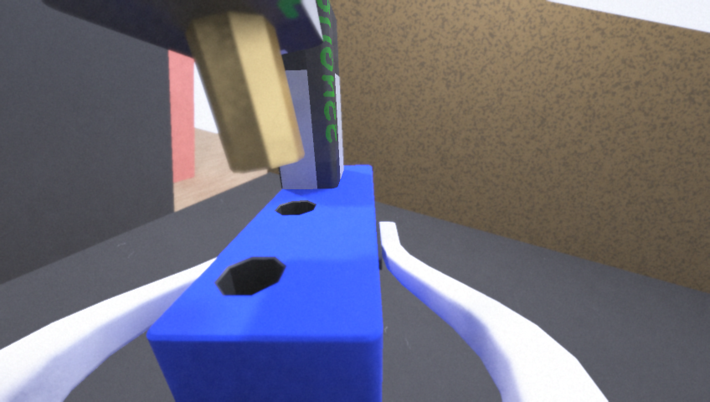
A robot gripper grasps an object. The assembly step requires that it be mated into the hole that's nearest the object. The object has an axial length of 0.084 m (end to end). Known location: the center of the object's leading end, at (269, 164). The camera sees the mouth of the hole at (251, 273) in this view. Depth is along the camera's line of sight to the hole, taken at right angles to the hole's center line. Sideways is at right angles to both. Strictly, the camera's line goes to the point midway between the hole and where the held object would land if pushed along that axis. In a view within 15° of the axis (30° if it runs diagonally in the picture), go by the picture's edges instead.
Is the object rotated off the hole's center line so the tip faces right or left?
Right
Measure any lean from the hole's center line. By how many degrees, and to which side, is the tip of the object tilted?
6° to the right
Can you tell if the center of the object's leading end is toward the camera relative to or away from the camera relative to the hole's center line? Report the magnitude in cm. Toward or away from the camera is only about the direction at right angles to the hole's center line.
Toward, 0.30 cm
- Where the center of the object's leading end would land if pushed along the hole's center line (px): (286, 273)
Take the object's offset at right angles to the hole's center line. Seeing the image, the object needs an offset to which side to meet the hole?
The left
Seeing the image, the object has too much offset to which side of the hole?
The right
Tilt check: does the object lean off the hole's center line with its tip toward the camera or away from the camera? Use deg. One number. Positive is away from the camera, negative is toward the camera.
-7
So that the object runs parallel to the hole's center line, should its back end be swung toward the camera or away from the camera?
Toward
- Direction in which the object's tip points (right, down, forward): [0.17, 0.94, 0.30]
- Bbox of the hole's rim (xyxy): [217, 257, 283, 294]
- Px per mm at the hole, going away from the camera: 2.7
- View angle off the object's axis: 85°
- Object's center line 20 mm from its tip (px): (232, 33)
